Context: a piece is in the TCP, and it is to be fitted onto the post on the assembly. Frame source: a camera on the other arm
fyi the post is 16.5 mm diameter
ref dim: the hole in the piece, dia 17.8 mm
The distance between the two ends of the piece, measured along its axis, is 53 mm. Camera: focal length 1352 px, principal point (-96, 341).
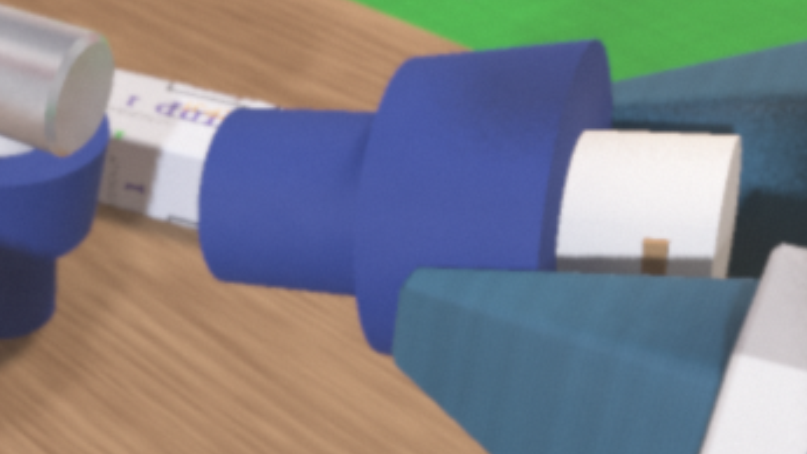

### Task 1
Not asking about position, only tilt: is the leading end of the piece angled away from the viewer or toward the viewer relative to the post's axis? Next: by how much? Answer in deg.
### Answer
3° away
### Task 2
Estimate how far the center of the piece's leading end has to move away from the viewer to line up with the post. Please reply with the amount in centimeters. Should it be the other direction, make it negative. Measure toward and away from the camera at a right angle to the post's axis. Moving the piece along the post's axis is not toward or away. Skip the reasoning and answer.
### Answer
-0.39
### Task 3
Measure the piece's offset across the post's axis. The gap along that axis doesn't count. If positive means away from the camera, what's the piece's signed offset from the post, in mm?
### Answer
+3.9 mm
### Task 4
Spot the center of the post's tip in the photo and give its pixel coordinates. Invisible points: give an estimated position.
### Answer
(85, 97)
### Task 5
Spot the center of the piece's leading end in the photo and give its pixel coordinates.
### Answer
(232, 195)
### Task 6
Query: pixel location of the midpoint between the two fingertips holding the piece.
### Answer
(464, 220)
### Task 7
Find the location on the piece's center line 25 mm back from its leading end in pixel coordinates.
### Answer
(440, 210)
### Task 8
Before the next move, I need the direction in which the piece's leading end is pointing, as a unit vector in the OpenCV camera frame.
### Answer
[-0.81, -0.13, 0.57]
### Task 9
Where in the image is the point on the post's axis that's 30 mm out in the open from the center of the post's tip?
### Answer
(302, 165)
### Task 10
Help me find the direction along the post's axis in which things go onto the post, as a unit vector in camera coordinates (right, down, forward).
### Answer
[-0.79, -0.36, 0.50]
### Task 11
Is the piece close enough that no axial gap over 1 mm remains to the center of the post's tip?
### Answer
No
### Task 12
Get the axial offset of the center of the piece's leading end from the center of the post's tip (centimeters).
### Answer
2.17
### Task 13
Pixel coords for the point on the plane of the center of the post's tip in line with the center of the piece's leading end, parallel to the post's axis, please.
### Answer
(82, 145)
